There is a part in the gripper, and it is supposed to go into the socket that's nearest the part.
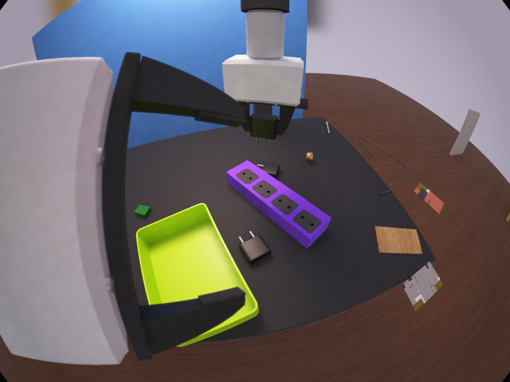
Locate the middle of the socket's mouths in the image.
x=264, y=189
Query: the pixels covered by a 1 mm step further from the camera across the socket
0.4
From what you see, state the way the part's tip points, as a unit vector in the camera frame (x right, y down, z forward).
[-0.01, 0.64, 0.77]
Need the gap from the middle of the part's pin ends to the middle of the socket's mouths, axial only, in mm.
81.4 mm
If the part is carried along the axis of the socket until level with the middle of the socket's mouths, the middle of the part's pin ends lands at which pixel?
x=264, y=183
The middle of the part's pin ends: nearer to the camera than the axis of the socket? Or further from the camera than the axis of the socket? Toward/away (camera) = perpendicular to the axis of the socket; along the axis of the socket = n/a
further
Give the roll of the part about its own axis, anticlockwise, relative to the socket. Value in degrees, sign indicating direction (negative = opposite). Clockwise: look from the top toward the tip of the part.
37
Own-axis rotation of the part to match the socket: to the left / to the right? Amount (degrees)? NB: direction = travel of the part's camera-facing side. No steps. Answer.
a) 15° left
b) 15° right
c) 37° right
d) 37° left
d
